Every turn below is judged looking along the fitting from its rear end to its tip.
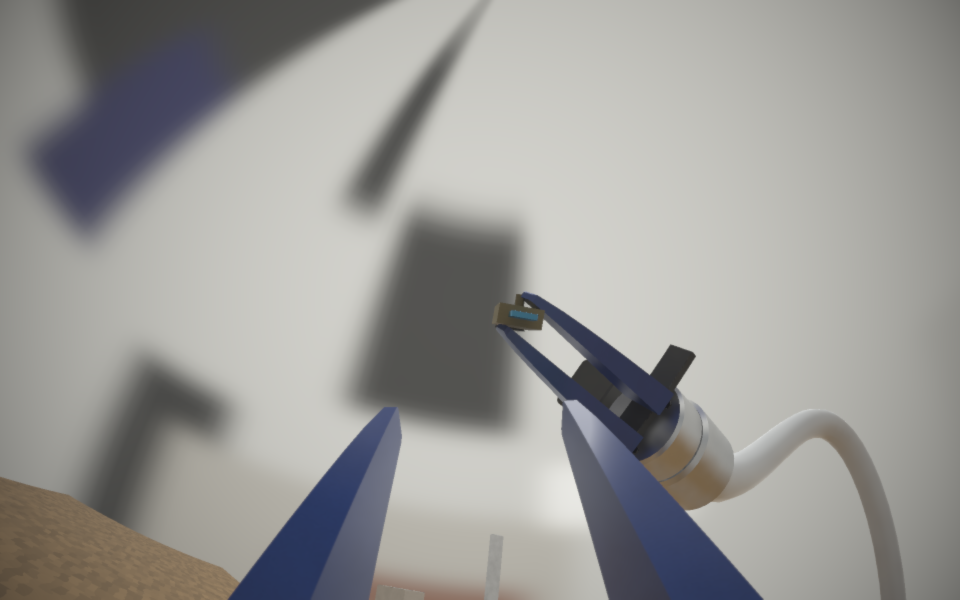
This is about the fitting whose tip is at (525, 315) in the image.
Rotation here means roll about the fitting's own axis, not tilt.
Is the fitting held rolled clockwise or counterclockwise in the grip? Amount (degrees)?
Clockwise, 28°
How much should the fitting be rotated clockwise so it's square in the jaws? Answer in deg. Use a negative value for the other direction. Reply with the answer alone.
-28
